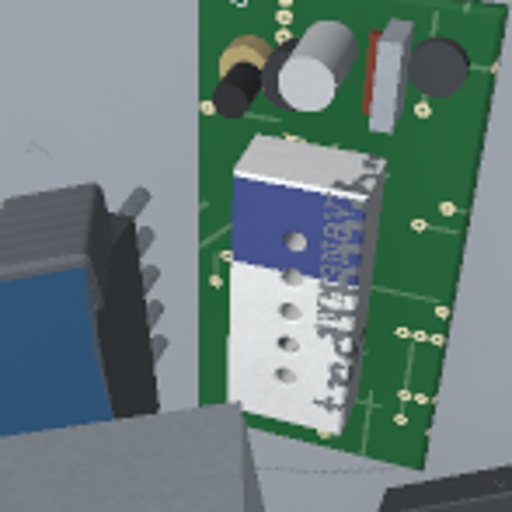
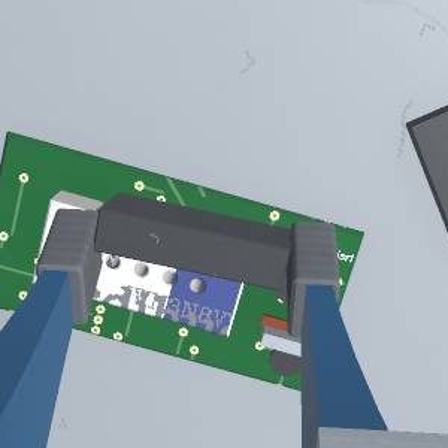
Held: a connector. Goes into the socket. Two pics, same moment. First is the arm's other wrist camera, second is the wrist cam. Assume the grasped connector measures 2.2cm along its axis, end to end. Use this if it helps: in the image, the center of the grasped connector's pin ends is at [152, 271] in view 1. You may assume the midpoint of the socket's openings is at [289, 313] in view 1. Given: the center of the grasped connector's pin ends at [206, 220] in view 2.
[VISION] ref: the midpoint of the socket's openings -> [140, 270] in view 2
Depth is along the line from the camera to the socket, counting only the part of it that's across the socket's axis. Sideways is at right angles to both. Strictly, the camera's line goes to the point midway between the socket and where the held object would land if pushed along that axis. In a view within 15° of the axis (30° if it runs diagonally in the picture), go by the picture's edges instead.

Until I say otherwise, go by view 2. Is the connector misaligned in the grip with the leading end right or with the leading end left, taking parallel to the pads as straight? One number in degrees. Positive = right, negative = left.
3

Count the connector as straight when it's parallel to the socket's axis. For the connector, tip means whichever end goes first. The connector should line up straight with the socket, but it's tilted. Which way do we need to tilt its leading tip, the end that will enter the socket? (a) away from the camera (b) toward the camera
b

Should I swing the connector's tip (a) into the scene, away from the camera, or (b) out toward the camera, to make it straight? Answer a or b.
b

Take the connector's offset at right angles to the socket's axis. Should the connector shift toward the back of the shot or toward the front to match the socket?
Toward the back

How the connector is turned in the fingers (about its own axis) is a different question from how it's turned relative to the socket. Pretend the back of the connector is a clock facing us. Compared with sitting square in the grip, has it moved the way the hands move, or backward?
It has moved the way the hands move, 9°.

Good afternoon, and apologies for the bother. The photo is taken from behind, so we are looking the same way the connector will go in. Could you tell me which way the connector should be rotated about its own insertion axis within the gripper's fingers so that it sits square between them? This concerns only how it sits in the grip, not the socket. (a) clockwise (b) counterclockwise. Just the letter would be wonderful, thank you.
b

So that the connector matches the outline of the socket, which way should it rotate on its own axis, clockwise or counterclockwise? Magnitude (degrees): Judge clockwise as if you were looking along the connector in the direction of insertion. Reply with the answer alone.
Clockwise, 4°

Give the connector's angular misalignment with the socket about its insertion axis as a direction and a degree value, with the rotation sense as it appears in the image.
anticlockwise 4 deg

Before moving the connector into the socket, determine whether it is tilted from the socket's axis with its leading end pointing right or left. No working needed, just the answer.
Right

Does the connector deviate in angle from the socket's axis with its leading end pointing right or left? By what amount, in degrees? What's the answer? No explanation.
Right, 2°

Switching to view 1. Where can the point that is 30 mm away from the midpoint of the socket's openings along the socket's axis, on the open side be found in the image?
[202, 485]

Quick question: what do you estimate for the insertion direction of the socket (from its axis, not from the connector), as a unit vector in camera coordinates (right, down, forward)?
[0.37, -0.64, 0.68]

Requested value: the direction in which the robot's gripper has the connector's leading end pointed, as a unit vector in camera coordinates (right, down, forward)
[0.40, -0.66, 0.64]

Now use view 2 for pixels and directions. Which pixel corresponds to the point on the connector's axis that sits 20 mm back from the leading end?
[192, 247]

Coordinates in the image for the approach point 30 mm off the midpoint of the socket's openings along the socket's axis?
[109, 329]

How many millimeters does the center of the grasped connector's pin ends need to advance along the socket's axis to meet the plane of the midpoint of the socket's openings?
8.8 mm

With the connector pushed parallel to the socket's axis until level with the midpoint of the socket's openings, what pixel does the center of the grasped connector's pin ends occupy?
[210, 208]

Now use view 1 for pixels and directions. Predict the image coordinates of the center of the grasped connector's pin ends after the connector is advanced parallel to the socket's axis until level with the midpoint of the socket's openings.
[180, 228]
